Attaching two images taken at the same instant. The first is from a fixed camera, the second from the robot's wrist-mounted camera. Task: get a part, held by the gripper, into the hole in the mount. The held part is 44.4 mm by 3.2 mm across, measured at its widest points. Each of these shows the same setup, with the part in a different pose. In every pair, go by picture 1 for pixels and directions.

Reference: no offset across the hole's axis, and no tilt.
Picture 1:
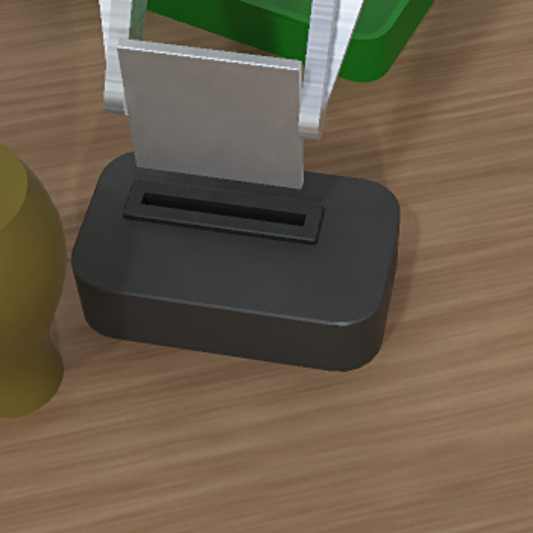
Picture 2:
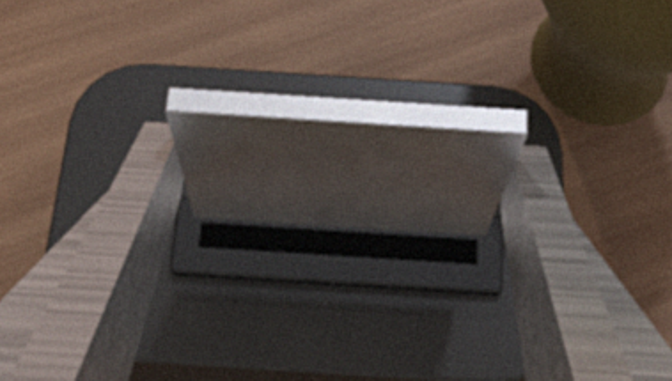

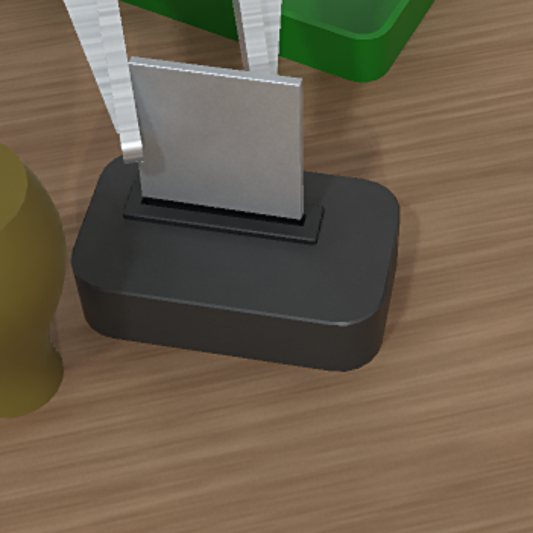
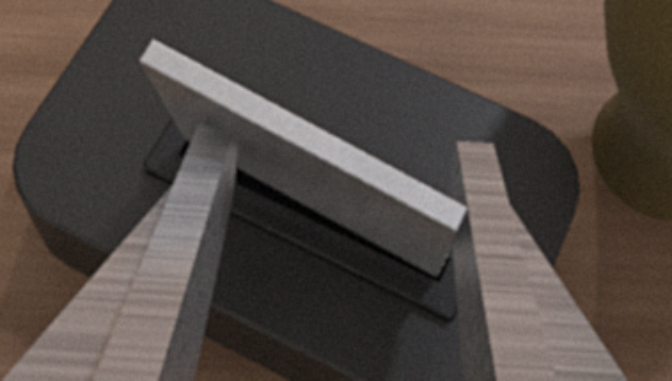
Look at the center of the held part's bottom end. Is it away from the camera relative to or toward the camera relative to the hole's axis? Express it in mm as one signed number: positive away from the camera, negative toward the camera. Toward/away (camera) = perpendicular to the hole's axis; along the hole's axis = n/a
0
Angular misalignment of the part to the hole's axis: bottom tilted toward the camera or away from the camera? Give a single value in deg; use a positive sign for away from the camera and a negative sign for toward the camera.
-10
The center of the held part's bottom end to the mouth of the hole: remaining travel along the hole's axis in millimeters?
2 mm

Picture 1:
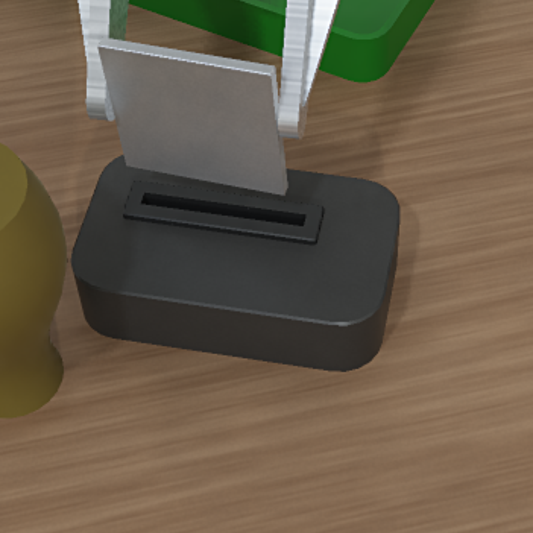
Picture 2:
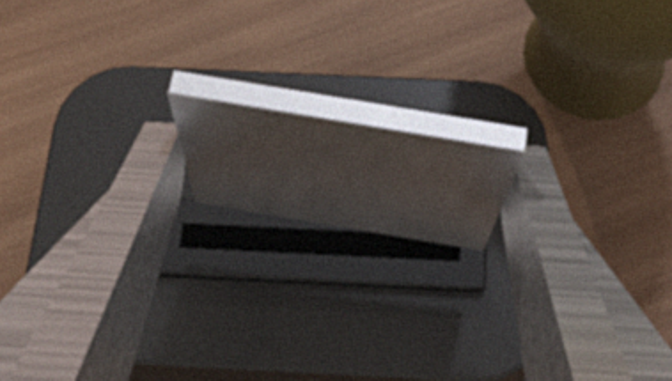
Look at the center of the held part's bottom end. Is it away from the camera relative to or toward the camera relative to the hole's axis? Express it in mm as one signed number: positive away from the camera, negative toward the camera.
1
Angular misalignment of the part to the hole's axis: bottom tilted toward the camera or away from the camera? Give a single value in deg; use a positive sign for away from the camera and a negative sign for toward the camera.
-1
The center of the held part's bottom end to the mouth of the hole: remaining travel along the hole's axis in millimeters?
13 mm
